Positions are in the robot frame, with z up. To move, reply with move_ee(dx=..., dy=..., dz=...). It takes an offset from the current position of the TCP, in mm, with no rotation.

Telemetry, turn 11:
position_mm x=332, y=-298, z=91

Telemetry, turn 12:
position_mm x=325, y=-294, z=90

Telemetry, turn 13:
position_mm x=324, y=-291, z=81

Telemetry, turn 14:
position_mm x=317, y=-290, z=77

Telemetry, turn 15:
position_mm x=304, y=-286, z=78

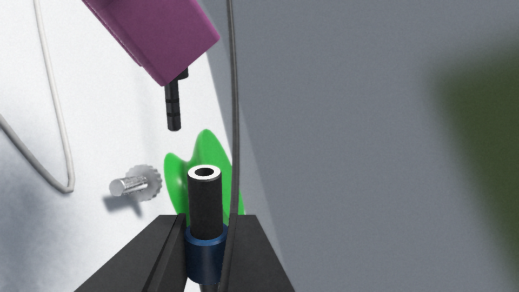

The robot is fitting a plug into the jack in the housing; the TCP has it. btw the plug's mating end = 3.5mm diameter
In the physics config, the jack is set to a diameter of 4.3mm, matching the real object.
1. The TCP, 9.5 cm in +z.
move_ee(dx=0, dy=0, dz=95)

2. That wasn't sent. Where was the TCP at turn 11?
x=332, y=-298, z=91

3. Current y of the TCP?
-286 mm
